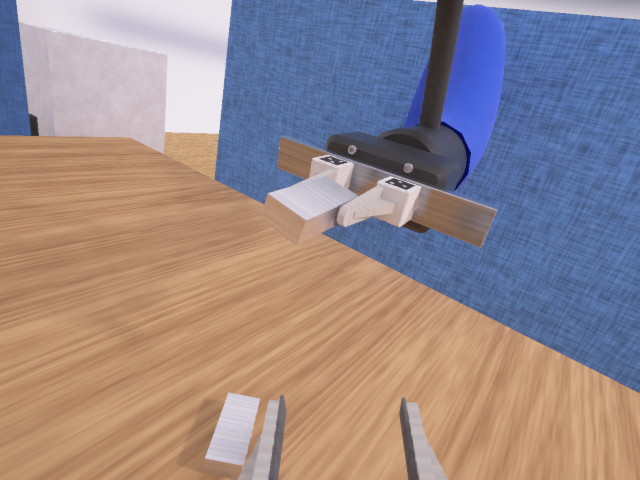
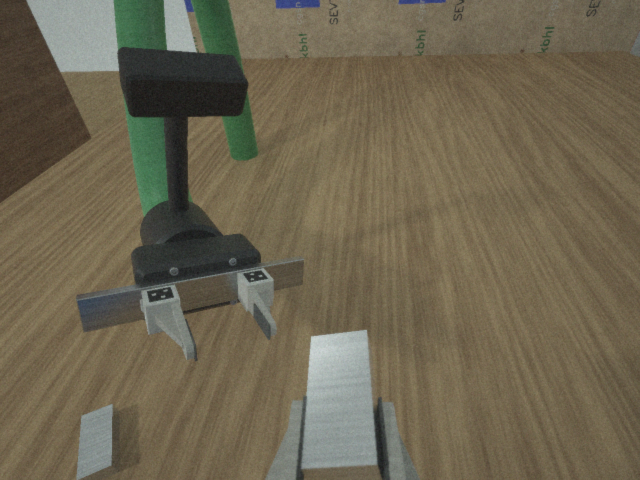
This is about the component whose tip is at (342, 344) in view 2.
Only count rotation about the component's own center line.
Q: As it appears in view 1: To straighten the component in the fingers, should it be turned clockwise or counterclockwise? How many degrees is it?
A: counterclockwise, 11.2°
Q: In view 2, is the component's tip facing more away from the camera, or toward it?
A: away
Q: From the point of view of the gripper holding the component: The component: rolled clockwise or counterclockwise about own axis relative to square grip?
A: counterclockwise
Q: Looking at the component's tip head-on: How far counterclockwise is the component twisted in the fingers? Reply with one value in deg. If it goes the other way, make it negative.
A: -11.2
